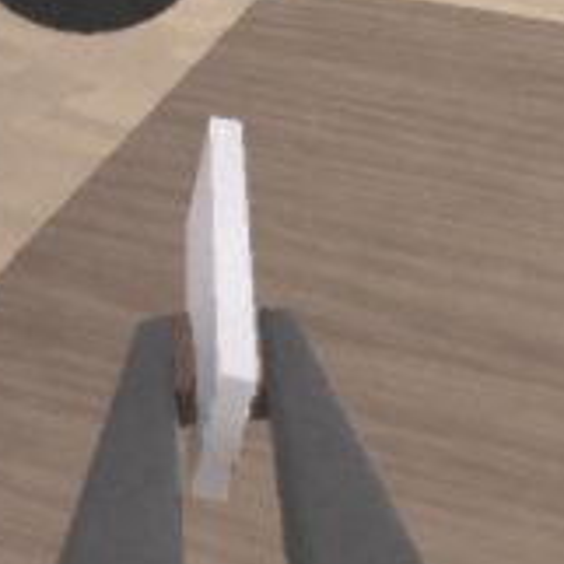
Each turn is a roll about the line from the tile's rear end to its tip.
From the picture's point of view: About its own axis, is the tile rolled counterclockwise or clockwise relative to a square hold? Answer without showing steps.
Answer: clockwise
